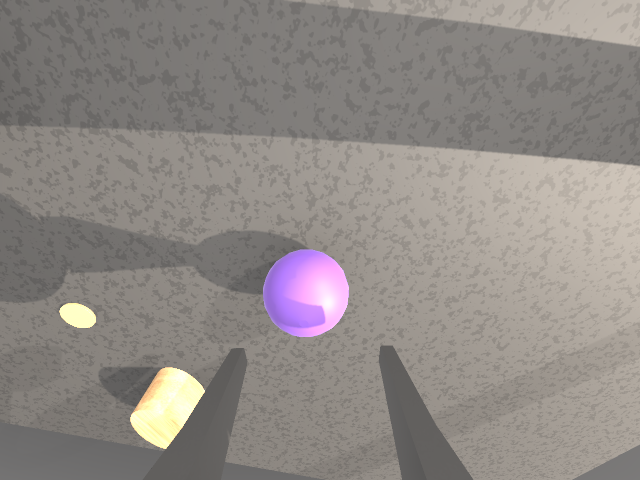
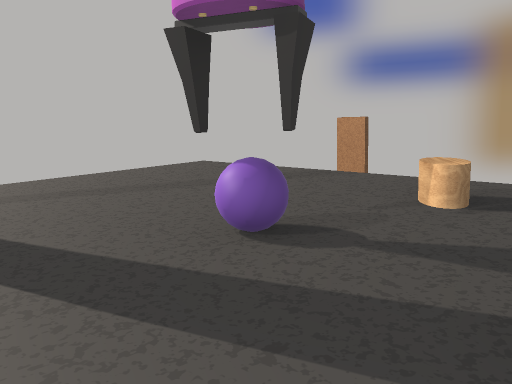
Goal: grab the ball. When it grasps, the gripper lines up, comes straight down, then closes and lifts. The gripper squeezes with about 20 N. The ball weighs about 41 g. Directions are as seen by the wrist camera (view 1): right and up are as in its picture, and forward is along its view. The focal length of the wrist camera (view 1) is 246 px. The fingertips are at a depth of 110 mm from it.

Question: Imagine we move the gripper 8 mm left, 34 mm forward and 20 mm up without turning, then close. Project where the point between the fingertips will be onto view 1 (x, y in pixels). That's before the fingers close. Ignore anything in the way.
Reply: (301, 292)

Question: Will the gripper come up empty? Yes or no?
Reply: No

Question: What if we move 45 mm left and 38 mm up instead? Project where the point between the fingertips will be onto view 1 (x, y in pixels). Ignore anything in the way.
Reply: (211, 269)

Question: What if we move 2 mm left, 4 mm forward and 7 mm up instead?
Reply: (307, 335)

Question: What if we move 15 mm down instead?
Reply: (312, 386)

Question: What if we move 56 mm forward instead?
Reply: (315, 315)
